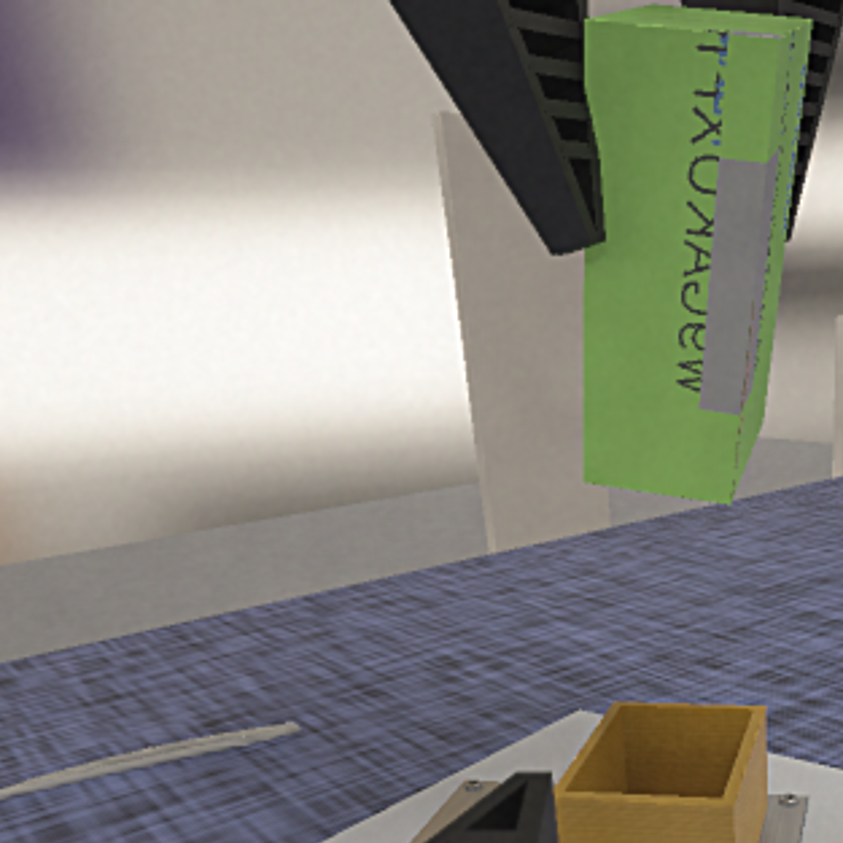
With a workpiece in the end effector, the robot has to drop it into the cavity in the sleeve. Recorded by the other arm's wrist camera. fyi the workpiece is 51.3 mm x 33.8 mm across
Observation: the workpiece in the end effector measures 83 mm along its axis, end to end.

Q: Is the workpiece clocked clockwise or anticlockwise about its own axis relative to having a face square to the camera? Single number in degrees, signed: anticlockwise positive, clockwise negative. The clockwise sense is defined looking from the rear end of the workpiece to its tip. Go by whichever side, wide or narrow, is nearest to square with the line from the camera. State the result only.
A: -10.3
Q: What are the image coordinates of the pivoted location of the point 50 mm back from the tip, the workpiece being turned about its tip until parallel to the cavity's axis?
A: (669, 211)
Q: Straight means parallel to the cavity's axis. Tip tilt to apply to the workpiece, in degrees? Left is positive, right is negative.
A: -6.1°
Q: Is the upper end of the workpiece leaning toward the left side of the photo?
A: No
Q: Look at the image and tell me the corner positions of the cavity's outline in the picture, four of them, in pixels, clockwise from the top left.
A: (620, 705), (753, 709), (722, 798), (563, 791)
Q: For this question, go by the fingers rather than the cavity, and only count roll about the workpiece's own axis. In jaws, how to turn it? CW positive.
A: +27.5°
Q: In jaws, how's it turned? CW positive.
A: -27.5°
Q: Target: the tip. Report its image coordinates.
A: (679, 450)
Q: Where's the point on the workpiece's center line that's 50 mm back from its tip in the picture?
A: (695, 216)
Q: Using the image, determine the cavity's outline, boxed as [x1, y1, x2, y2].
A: [563, 705, 753, 798]
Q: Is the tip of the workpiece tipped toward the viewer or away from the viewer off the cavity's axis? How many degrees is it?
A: Away, 14.5 degrees
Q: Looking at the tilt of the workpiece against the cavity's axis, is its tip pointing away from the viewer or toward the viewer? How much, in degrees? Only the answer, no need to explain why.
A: Away, 14.5 degrees
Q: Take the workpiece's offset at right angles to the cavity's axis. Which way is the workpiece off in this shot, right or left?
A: It's off to the right.
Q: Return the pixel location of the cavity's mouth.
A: (666, 746)
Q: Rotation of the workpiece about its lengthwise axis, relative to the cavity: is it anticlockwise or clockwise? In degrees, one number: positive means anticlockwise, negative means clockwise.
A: -0.5
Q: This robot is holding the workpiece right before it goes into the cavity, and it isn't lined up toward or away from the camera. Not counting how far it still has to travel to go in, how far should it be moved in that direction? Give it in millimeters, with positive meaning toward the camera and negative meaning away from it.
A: +17.1 mm
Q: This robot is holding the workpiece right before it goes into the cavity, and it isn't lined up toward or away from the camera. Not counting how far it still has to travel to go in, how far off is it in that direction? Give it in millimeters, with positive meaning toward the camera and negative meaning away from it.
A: -17.1 mm
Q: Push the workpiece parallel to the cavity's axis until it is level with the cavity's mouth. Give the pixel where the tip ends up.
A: (691, 720)
